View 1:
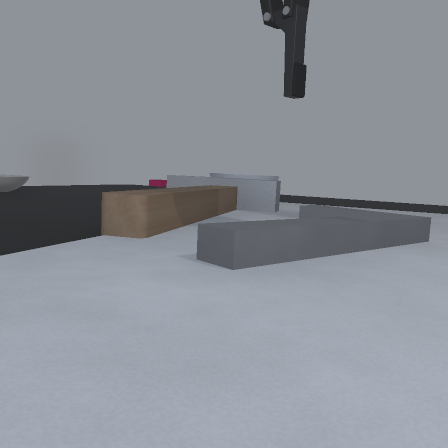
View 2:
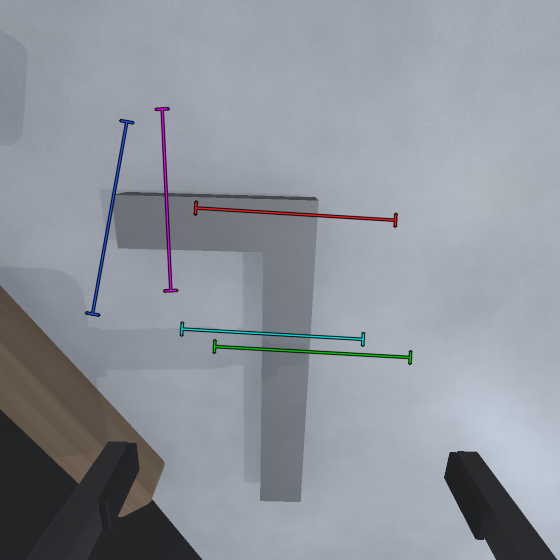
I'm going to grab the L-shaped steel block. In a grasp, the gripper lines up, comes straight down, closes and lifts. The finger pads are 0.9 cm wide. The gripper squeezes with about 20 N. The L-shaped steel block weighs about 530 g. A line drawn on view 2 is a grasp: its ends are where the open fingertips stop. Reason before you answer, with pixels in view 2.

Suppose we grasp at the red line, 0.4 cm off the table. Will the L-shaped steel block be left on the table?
Open fingertips: [195, 207] and [395, 220]
Way in: a finger hits the L-shaped steel block at [189, 221].
Answer: Yes.
